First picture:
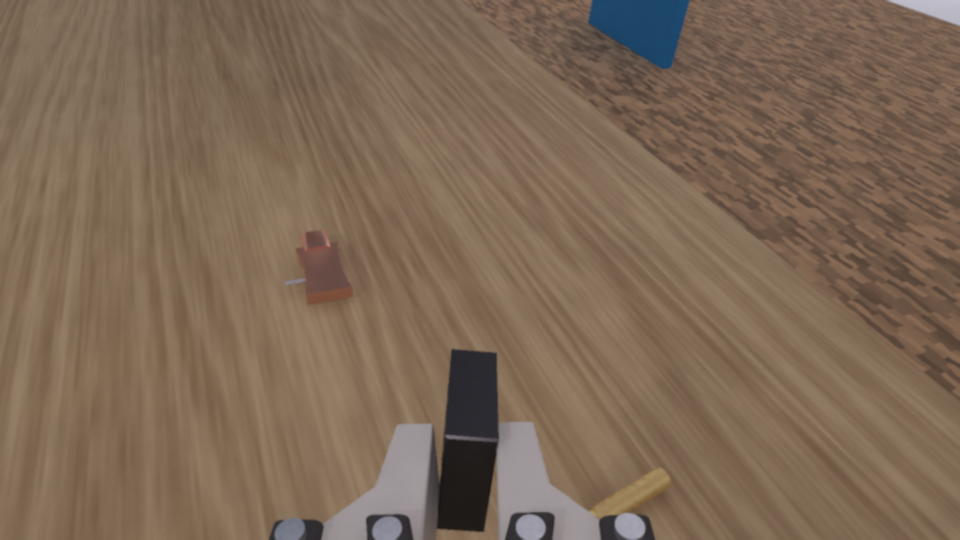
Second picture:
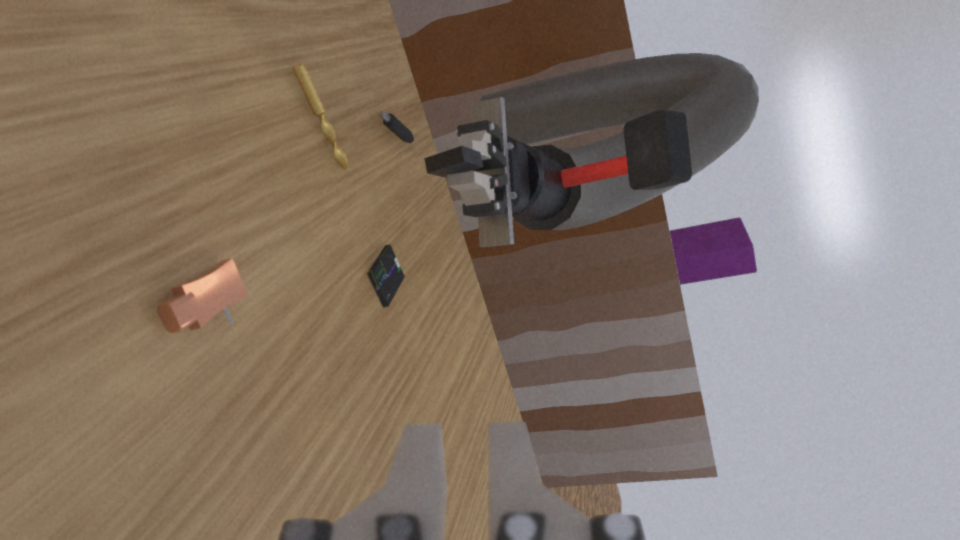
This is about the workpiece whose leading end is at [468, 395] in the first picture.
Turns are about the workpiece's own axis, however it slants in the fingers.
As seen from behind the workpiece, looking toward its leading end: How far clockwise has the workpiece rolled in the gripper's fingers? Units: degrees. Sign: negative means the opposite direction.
7
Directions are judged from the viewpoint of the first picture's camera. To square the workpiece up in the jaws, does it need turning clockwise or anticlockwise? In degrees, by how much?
Anticlockwise, 7°
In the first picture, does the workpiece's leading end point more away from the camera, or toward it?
Away
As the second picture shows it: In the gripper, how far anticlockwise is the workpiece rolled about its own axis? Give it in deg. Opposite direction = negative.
7
